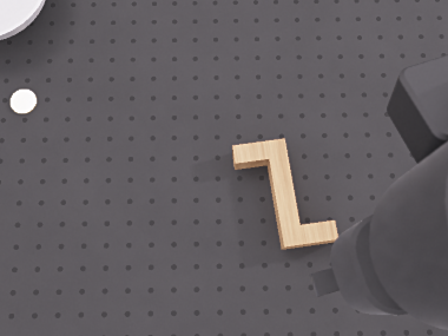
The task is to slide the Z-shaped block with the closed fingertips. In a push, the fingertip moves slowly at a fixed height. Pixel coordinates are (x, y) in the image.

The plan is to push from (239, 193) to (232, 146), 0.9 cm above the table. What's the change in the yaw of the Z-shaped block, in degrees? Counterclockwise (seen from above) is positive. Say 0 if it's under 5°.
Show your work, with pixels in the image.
In the image, it goes mostly up.
The center of mass is at (283, 194).
The push's line passes left of the center of mass.
Pushing up, left of the center of mass, turns it clockwise.
Answer: -17
